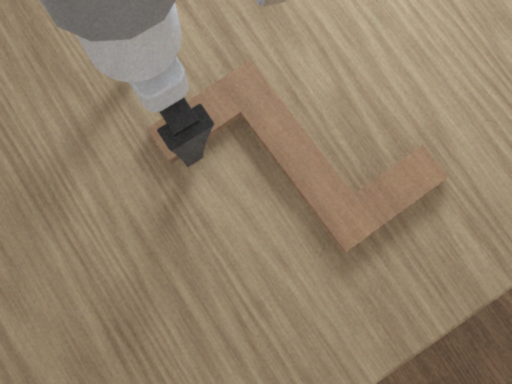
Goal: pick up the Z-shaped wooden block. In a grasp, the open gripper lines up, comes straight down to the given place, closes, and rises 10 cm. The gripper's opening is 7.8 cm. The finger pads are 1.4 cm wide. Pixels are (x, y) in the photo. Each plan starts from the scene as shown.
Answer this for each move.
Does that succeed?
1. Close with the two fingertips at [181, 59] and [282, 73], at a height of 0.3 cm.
No.
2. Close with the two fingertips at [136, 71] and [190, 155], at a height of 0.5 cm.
Yes.
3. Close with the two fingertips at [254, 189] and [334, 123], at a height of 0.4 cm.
Yes.
